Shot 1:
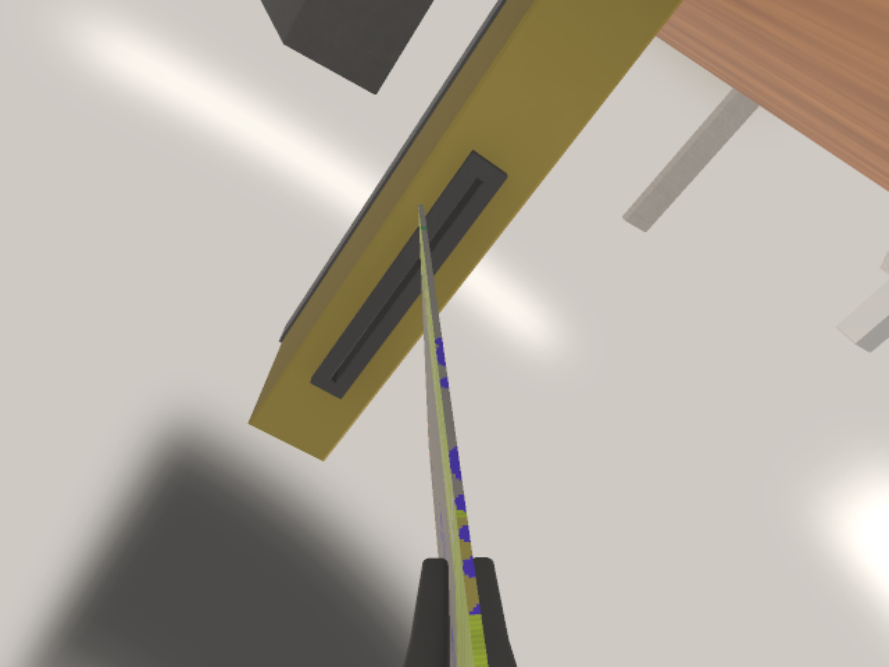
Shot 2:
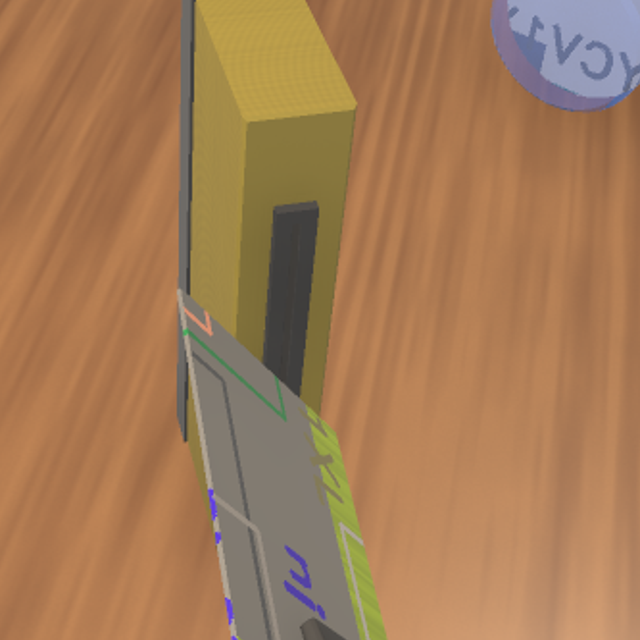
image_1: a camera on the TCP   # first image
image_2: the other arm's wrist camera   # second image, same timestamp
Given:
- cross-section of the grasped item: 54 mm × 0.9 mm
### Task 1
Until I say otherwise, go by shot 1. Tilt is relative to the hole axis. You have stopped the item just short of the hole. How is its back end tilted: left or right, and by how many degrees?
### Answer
Right, 5°

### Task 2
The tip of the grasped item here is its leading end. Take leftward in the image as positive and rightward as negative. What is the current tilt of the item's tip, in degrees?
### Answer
5°

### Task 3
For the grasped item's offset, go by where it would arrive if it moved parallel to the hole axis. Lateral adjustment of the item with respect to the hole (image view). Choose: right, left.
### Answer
Left

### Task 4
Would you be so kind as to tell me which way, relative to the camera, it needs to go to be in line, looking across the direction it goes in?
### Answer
Toward the camera

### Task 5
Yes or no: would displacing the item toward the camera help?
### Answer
Yes

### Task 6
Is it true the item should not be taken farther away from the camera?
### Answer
Yes

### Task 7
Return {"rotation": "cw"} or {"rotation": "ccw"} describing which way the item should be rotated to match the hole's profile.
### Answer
{"rotation": "cw"}

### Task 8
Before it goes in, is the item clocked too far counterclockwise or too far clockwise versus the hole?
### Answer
counterclockwise
